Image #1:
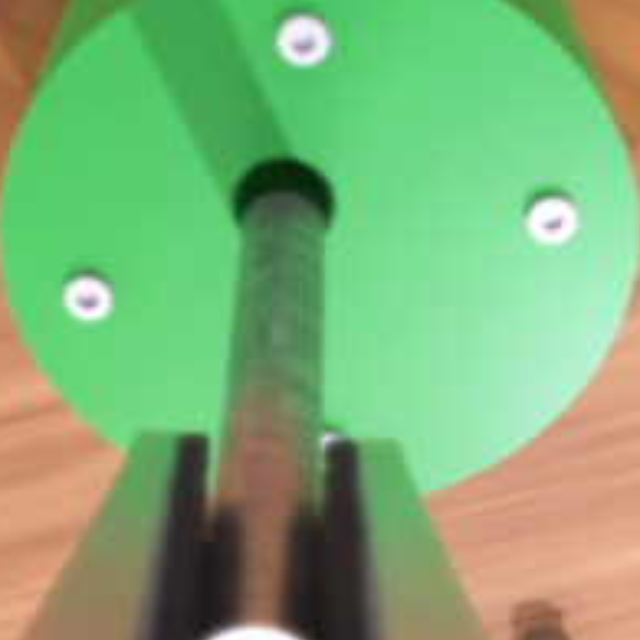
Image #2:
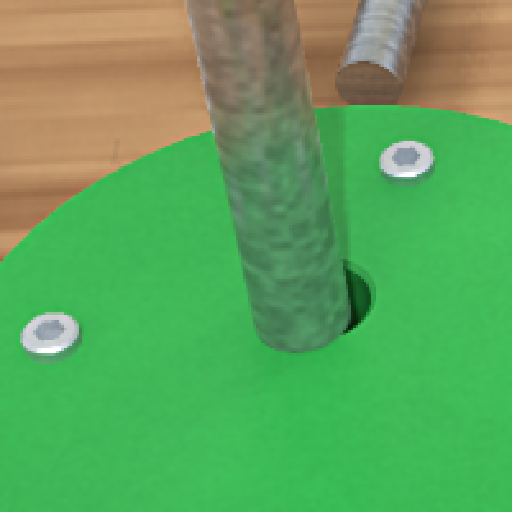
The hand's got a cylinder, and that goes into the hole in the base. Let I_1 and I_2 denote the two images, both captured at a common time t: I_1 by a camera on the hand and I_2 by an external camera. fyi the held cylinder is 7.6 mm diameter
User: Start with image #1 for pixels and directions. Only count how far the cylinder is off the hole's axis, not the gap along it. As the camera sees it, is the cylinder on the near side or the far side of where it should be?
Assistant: the far side

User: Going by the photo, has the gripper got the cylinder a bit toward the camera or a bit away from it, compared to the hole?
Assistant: A bit away from the camera, 2 mm.

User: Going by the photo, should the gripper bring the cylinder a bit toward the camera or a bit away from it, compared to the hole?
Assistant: A bit toward the camera, 2 mm.
